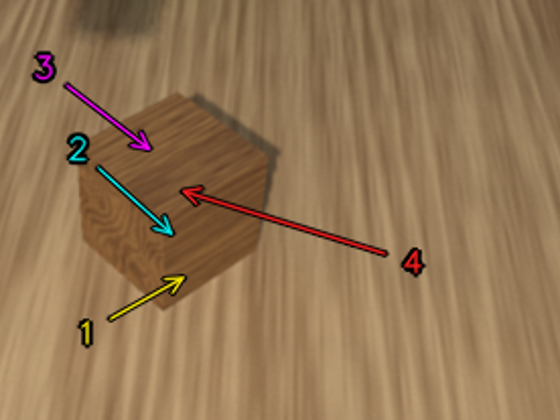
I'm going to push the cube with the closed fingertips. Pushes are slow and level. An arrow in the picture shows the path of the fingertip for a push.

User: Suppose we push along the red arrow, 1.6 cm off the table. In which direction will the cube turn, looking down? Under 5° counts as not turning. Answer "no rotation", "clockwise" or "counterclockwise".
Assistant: counterclockwise
